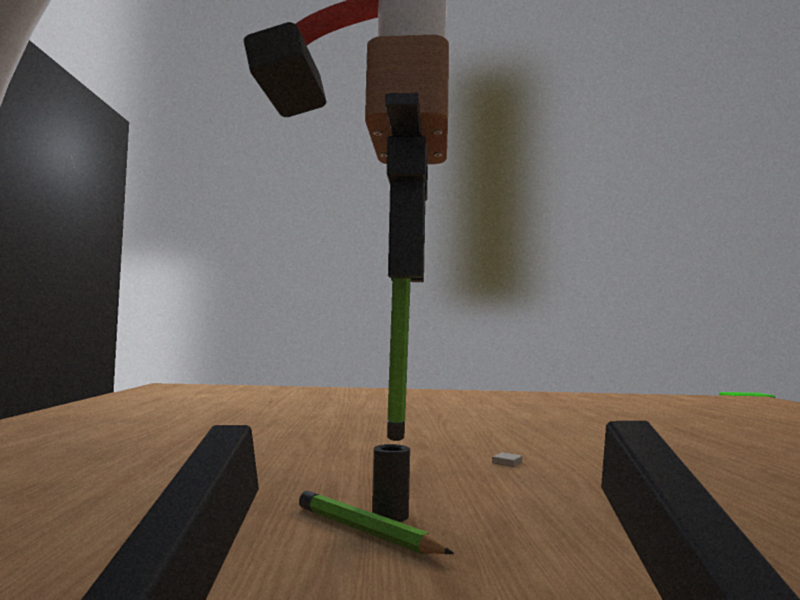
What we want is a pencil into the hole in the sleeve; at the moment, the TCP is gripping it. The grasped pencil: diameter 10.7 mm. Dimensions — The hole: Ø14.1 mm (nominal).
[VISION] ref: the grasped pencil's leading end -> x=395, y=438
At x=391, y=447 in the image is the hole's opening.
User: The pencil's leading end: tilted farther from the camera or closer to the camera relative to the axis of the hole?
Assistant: farther
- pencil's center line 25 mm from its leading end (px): x=397, y=397
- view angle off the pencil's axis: 70°
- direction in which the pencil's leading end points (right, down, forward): [-0.04, 1.00, 0.09]
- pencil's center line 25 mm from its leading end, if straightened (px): x=396, y=396
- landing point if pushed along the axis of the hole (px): x=395, y=451
